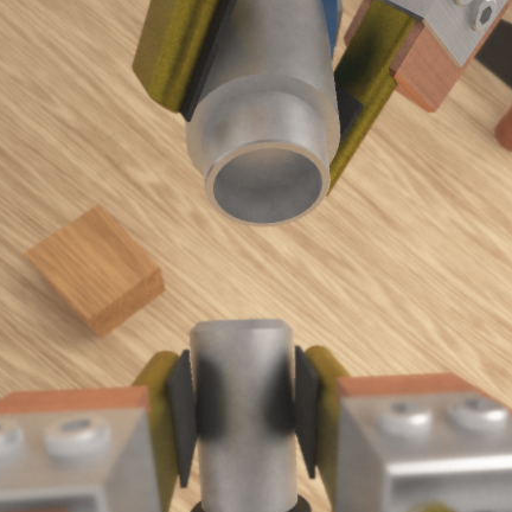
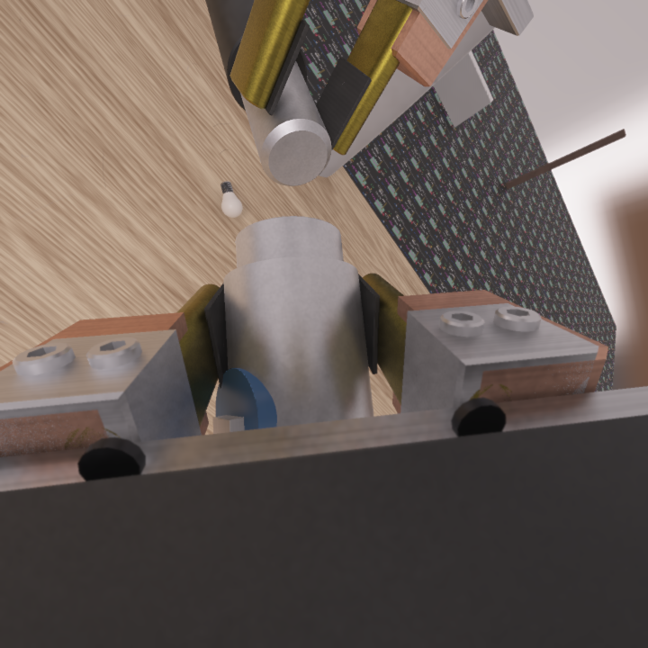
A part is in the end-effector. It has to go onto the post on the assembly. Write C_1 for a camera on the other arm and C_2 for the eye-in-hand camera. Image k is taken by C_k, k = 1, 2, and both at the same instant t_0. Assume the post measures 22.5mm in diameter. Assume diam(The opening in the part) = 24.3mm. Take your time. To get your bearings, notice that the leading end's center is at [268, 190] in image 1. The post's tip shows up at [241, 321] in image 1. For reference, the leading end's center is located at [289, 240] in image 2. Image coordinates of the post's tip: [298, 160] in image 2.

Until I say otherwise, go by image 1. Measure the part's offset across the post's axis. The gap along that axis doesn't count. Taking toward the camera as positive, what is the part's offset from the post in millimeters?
-7 mm
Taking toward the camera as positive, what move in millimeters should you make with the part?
7 mm
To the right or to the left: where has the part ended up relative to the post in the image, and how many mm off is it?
To the right, 7 mm
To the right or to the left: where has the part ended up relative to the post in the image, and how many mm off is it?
To the right, 7 mm
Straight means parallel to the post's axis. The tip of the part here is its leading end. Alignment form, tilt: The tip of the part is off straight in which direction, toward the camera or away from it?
The tip is off straight by 19° toward the camera.
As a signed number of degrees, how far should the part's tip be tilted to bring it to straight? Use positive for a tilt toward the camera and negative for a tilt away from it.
-19°
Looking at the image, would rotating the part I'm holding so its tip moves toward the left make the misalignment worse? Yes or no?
No
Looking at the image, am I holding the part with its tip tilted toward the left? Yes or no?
No
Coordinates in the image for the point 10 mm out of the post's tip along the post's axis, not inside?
[238, 273]
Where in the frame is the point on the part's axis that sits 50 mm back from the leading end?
[250, 3]
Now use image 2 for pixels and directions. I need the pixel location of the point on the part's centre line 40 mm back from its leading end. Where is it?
[301, 391]
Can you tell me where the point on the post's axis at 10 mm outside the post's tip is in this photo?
[306, 183]
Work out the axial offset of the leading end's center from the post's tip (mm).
29 mm
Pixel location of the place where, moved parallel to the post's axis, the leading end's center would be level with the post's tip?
[267, 167]
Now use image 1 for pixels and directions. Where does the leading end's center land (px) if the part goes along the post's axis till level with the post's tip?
[273, 321]
